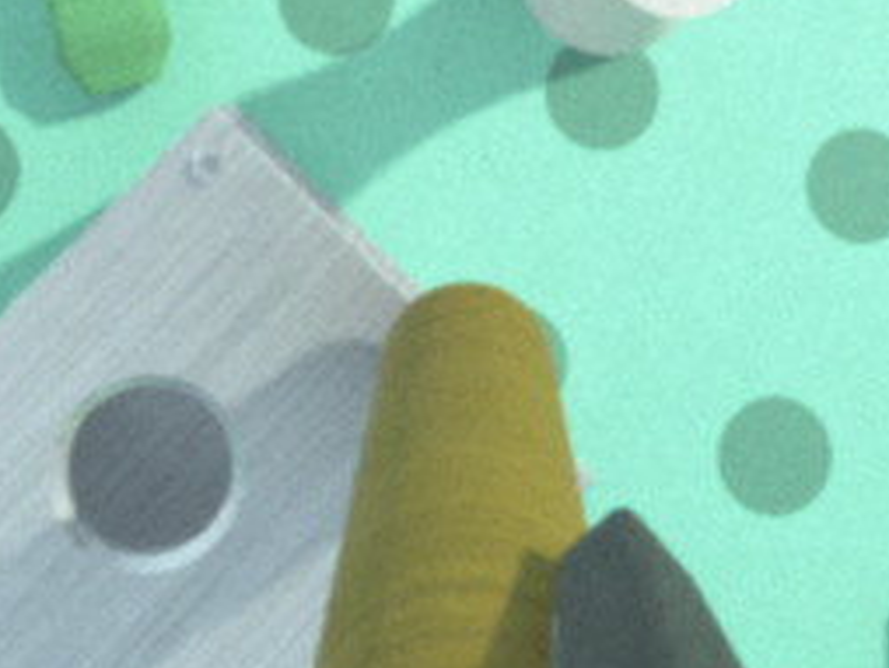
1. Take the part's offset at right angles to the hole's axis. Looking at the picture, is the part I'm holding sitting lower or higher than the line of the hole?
higher
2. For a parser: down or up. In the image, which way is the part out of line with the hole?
up
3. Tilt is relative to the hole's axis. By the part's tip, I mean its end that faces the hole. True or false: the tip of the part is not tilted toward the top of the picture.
False
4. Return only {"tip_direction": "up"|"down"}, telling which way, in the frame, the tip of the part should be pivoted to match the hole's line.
{"tip_direction": "down"}
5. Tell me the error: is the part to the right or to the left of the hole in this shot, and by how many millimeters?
To the right, 40.1 millimeters
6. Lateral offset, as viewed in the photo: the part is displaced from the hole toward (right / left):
Right
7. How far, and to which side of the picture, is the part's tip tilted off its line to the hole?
6° to the right
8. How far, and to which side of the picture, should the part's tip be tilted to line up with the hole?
6° to the left
